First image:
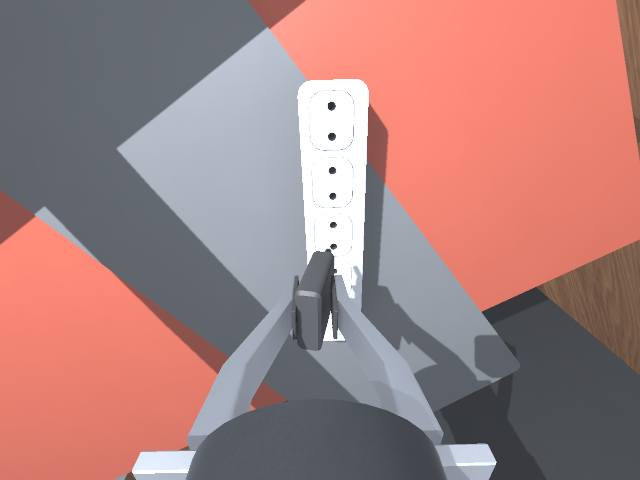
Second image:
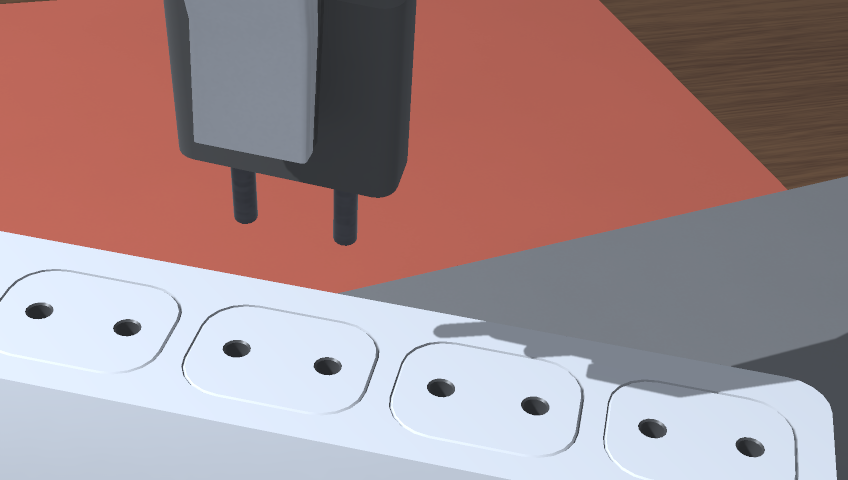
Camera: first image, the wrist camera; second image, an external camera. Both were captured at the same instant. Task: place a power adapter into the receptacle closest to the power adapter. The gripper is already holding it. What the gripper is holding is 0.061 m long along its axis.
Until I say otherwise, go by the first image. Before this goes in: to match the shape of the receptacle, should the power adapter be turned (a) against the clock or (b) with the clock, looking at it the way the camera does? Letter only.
a
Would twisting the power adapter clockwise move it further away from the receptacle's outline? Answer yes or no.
Yes
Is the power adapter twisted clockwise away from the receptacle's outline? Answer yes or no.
Yes
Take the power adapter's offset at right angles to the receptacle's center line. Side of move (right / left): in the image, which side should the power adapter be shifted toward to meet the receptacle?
Right
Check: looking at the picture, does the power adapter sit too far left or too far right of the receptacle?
Too far left
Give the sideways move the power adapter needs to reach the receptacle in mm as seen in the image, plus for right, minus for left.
+6.1 mm
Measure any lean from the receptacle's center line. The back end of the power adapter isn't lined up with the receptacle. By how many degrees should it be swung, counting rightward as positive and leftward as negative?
+12.8°
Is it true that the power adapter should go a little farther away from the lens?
No
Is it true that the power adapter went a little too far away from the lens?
Yes
